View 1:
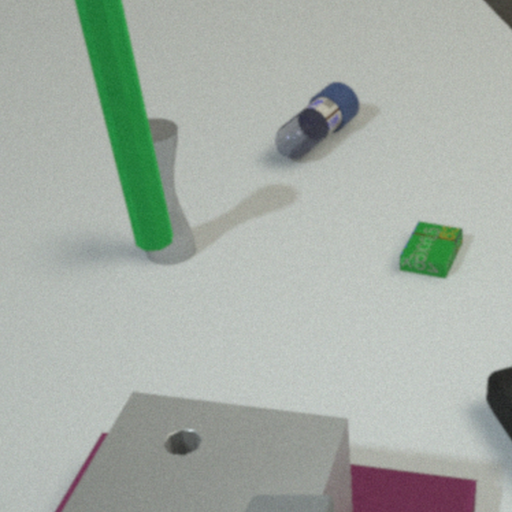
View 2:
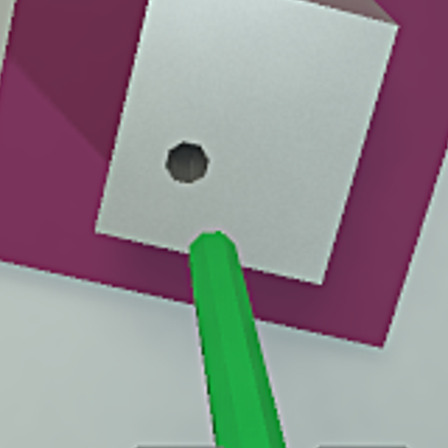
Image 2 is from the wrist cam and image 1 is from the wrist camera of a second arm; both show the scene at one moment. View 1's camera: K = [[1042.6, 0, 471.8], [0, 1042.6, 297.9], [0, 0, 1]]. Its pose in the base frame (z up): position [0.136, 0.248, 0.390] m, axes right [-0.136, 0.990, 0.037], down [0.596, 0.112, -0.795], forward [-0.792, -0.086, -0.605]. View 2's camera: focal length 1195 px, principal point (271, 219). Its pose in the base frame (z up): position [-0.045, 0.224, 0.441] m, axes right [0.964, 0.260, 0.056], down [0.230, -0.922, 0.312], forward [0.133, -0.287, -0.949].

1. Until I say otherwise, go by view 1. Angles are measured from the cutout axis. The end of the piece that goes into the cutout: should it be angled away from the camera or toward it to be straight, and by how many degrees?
Toward the camera, 3°
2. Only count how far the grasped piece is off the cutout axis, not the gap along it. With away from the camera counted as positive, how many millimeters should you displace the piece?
5.0 mm
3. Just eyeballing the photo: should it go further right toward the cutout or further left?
It should go further left.
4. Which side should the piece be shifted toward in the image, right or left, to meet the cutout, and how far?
Left, 1.7 mm
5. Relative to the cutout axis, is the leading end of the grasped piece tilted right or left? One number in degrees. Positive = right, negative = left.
2
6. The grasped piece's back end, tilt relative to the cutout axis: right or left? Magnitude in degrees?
2° left
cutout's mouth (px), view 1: (182, 441)
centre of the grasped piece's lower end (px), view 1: (154, 240)
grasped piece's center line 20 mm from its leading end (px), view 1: (135, 156)
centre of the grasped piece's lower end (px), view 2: (212, 253)
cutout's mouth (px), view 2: (187, 163)
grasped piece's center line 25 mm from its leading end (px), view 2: (225, 323)
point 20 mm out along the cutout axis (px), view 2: (185, 192)
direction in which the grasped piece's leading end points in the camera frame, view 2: [-0.12, -0.34, 0.93]
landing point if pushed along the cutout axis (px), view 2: (209, 149)
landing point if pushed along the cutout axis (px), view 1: (192, 454)
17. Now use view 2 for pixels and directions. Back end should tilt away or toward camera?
toward
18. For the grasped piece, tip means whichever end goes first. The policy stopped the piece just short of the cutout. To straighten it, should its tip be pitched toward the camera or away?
Its tip should be pitched away from the camera.
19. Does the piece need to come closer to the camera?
No.
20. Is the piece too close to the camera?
Yes.
